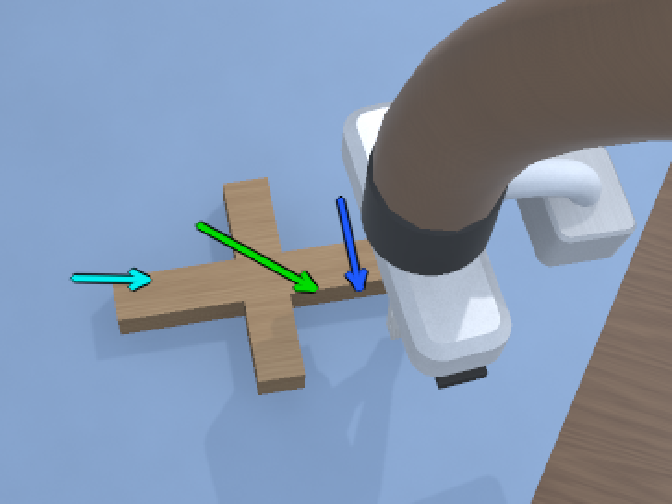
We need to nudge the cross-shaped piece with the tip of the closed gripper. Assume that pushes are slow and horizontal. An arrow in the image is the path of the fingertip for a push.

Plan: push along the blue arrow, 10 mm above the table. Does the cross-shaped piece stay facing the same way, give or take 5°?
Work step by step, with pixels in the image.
The push goes from (340, 200) to (359, 287).
In the image, it goes mostly down.
The center of mass is at (262, 284).
The push's line passes right of the center of mass.
Pushing down, right of the center of mass, turns it clockwise.
Answer: No.
